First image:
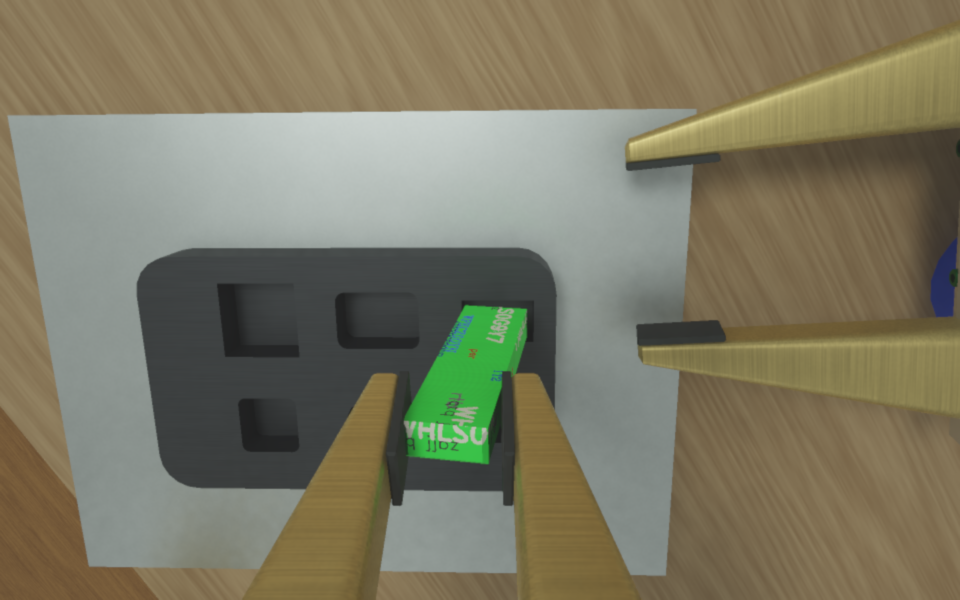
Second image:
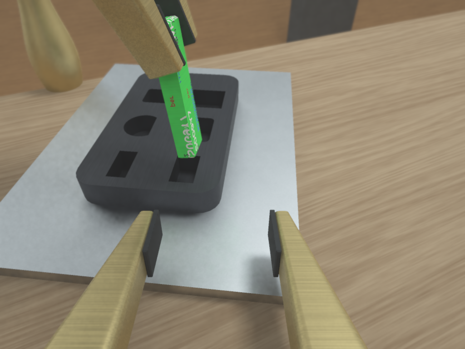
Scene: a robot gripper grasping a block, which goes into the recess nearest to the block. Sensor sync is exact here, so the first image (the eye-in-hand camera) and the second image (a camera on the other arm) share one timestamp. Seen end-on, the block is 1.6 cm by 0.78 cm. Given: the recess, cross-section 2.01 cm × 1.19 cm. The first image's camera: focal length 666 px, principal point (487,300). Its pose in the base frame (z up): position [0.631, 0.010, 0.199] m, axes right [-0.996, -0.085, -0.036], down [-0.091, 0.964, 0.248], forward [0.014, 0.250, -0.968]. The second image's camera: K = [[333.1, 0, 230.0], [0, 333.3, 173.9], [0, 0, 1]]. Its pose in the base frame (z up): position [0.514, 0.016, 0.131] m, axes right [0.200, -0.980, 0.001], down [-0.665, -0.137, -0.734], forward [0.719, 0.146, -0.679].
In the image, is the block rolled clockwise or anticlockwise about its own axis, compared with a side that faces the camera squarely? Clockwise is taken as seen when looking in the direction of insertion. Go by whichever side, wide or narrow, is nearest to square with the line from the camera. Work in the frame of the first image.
Anticlockwise
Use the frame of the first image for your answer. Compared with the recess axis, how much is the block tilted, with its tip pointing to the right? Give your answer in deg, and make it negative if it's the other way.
8
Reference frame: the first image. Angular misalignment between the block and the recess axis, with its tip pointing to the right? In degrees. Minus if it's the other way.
8
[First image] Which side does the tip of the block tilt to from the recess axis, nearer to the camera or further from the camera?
Nearer
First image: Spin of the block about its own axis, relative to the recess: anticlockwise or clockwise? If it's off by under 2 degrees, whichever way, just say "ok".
ok
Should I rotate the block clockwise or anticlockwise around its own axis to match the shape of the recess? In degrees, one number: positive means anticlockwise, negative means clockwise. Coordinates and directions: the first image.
0
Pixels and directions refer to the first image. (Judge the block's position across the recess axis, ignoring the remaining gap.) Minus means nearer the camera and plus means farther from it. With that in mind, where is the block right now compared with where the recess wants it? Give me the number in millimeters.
-3.9 mm
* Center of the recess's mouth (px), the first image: (497,321)
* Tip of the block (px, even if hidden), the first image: (496,319)
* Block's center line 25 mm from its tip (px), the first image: (477,364)
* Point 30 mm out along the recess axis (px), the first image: (494,356)
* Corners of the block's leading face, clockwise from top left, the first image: (469,307), (523,310), (523,331), (470,328)
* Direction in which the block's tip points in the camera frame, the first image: [0.18, -0.38, 0.91]
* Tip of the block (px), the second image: (190,150)
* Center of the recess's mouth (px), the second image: (185,168)
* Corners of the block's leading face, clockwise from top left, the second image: (188,143), (200,142), (193,157), (181,158)
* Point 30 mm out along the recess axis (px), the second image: (178,116)
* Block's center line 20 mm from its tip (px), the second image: (182,110)
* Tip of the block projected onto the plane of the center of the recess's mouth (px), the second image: (192,168)
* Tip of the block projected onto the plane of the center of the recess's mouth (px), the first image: (497,307)
